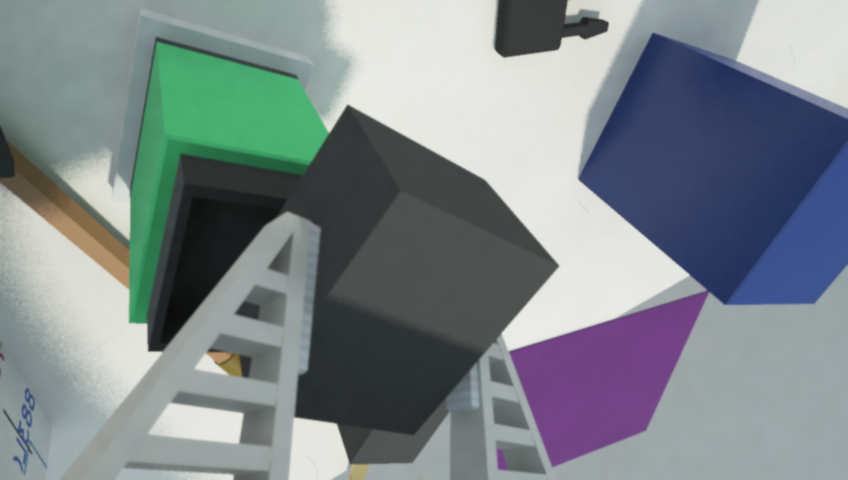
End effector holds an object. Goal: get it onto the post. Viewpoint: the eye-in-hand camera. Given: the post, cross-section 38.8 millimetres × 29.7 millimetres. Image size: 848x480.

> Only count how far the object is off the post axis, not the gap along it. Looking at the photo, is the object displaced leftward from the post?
No
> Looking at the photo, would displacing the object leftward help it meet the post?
Yes
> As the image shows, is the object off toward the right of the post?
Yes
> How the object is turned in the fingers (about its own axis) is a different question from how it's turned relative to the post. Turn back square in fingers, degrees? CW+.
+3°
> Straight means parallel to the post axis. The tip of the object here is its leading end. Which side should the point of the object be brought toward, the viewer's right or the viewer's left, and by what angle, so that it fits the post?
The viewer's left, 2°
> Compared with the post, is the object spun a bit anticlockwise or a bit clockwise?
clockwise
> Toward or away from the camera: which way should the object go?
Away from the camera
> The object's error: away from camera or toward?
Toward the camera.
